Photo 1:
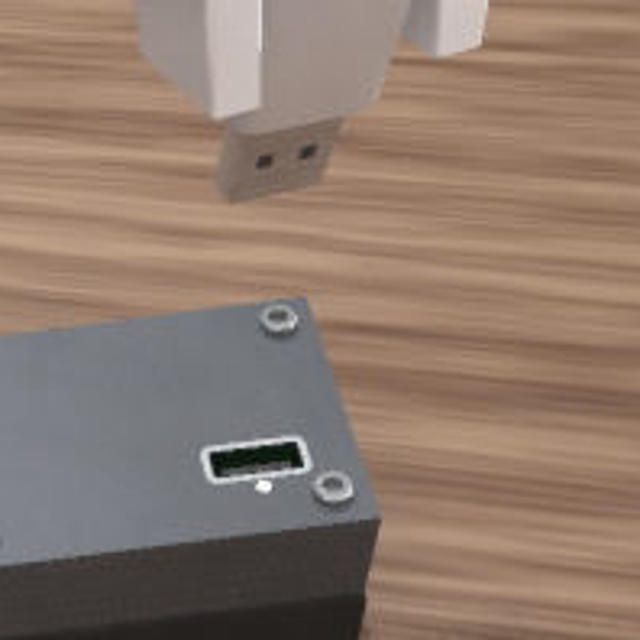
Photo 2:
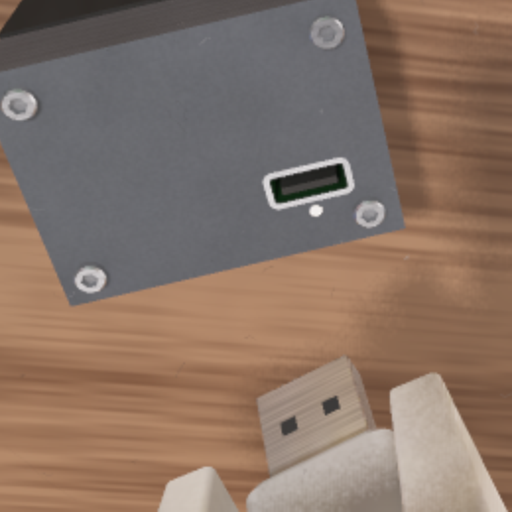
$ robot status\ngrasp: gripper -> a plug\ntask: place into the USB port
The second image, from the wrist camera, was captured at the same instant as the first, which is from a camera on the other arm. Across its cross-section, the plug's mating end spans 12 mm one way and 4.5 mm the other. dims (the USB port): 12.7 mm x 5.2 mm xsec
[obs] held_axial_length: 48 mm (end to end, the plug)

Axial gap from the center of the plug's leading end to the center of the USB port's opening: 44.8 mm
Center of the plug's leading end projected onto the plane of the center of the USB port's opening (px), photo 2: (291, 182)
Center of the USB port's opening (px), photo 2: (308, 183)

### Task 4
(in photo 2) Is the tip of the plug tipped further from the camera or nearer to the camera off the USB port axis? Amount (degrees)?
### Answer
6.6° nearer

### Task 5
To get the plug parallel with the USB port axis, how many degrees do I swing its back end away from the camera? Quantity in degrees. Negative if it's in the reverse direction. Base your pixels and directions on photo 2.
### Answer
-6.6
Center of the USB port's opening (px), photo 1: (255, 460)
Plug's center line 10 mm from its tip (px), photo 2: (326, 459)
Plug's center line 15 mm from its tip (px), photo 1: (298, 74)
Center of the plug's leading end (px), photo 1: (266, 182)
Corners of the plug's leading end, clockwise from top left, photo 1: (212, 179), (305, 158), (321, 185), (226, 206)
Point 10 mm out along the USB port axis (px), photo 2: (312, 218)
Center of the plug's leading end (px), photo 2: (308, 385)

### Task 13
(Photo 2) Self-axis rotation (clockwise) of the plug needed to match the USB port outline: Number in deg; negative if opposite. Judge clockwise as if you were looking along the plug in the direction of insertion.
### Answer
12.3

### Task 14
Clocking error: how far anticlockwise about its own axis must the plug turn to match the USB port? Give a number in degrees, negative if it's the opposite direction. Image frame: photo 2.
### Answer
-12.3

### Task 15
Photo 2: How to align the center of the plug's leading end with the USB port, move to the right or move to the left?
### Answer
Right

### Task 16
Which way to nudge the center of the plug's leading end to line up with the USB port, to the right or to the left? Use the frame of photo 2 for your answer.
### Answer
Right

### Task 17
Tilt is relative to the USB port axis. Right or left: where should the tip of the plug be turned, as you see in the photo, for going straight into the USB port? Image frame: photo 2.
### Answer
right

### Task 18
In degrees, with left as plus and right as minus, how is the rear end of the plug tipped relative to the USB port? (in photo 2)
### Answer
-7.1°
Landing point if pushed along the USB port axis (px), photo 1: (234, 458)

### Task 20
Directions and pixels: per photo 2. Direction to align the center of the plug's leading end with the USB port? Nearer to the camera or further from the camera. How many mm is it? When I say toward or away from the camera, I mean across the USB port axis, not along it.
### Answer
0.5 mm further

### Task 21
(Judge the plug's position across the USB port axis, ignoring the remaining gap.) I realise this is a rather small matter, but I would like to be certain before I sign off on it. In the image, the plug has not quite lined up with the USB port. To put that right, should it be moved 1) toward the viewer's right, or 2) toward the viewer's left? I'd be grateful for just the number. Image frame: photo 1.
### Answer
1

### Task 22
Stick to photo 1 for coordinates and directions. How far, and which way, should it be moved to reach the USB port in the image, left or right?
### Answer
2.9 mm right
